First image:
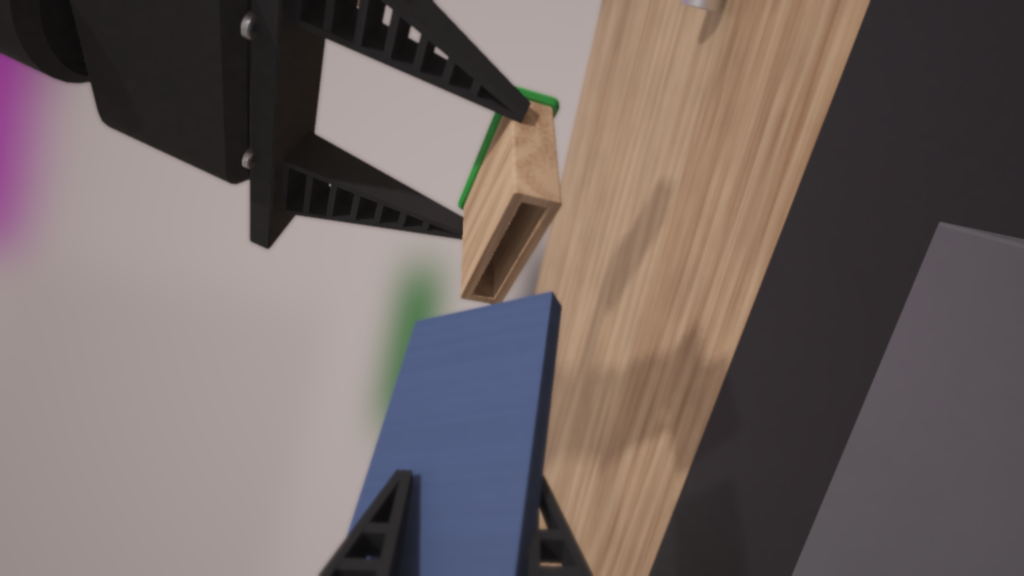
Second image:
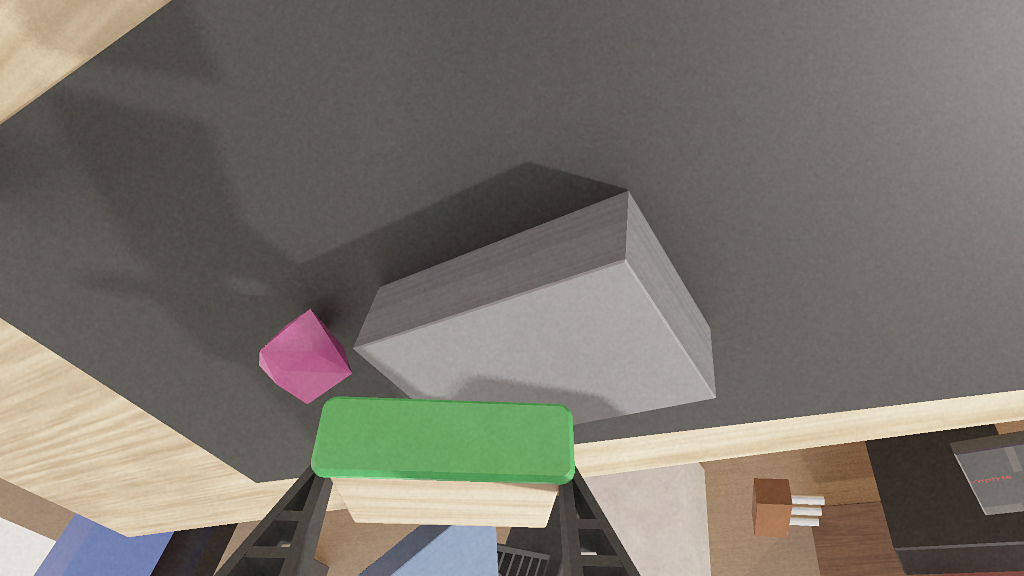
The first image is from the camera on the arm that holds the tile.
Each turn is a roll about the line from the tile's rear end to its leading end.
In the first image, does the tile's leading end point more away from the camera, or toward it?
Away
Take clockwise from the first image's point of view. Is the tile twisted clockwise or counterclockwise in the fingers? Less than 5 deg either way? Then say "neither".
Counterclockwise
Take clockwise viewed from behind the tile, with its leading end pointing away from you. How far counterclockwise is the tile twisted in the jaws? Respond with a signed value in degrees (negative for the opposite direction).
28
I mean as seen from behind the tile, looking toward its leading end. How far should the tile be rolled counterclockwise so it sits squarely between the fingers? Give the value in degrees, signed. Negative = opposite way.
-28
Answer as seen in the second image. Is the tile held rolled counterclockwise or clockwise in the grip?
Clockwise
